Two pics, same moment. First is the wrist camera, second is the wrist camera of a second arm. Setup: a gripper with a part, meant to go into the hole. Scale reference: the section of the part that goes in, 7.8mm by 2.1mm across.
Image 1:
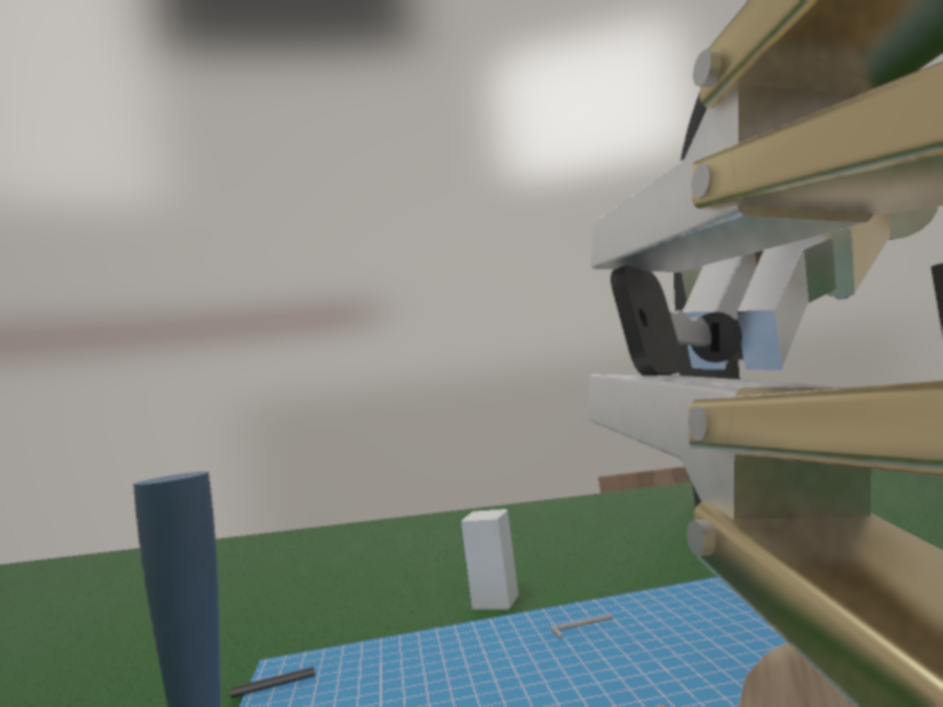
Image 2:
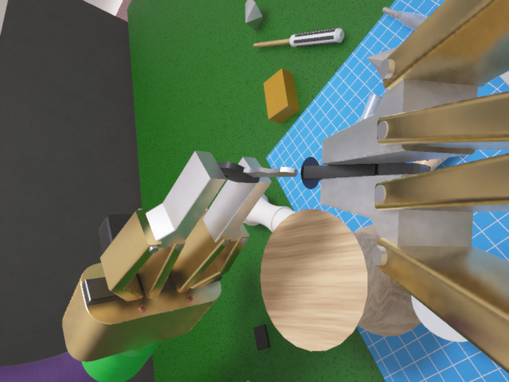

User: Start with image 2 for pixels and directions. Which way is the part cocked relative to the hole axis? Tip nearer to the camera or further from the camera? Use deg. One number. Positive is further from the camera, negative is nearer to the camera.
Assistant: 0

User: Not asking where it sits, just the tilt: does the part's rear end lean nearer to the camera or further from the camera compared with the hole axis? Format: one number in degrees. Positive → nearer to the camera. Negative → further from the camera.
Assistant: 0

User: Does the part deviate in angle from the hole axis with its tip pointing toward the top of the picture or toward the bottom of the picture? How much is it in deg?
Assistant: 0 degrees

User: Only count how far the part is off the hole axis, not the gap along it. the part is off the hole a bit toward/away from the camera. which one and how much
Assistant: toward, 1 mm

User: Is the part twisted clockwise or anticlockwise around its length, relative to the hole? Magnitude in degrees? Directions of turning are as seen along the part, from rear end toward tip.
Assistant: Anticlockwise, 17 degrees

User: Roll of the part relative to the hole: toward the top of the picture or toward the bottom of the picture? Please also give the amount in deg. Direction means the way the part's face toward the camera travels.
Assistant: Up, 17 degrees

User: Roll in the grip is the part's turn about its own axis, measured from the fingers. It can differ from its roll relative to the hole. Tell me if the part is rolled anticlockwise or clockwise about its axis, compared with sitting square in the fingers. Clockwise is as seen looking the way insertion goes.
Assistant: Anticlockwise
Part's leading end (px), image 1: [705, 331]
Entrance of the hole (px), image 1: [715, 337]
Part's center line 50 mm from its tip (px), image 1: [633, 319]
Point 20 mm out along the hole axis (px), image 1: [692, 333]
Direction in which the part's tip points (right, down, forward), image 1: [0.58, 0.03, 0.81]
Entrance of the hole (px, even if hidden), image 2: [311, 173]
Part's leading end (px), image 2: [296, 171]
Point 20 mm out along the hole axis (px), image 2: [276, 173]
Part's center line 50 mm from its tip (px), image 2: [224, 173]
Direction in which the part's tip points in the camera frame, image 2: [0.68, 0.02, -0.73]
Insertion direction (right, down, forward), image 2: [0.68, 0.02, -0.73]
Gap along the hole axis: 0.007 m
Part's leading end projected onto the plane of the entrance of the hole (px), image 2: [309, 171]
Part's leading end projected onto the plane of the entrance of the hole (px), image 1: [713, 332]
